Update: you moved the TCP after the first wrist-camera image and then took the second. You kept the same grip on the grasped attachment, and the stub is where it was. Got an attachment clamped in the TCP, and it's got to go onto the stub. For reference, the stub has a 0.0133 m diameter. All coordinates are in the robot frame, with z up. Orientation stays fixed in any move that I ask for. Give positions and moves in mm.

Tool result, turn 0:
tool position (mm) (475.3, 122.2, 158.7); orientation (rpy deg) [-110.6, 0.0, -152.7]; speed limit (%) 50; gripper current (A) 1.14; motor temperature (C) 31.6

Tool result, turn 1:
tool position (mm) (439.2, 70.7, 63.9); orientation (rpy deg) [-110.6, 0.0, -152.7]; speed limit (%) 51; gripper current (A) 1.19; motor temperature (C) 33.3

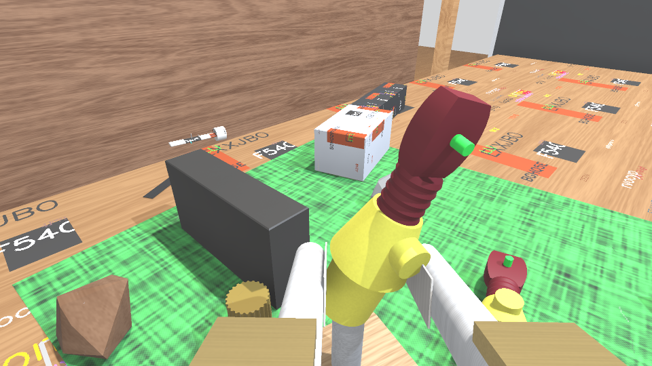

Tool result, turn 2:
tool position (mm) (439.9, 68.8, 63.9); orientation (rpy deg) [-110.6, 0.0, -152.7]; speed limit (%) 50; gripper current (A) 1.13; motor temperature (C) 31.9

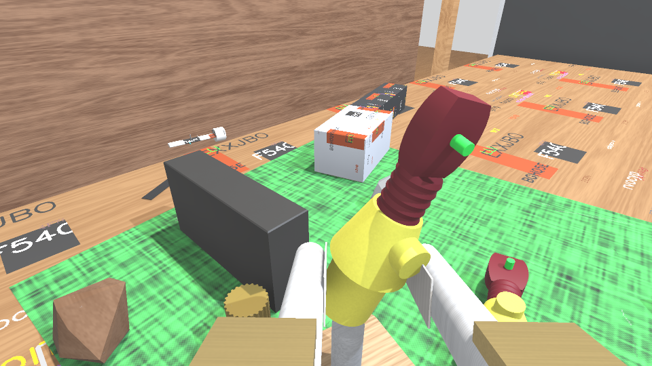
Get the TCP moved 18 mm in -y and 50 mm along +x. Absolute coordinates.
(489.9, 50.8, 63.9)
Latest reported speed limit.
50%
